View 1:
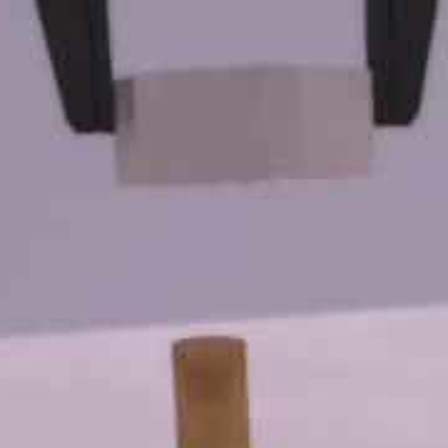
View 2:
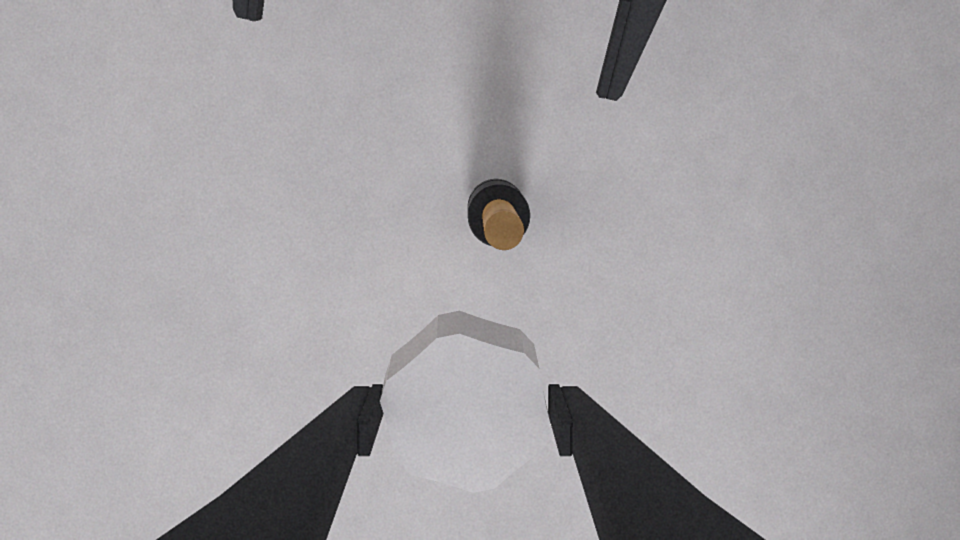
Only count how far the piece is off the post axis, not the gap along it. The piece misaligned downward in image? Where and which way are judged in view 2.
Yes

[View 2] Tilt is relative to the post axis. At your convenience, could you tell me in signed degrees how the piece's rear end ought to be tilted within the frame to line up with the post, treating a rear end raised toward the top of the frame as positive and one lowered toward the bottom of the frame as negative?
+8°

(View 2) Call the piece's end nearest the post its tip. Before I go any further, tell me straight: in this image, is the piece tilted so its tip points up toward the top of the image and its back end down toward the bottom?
Yes

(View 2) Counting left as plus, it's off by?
8 mm

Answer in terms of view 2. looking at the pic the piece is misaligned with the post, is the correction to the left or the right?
to the right

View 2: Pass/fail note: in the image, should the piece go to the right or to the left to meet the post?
To the right
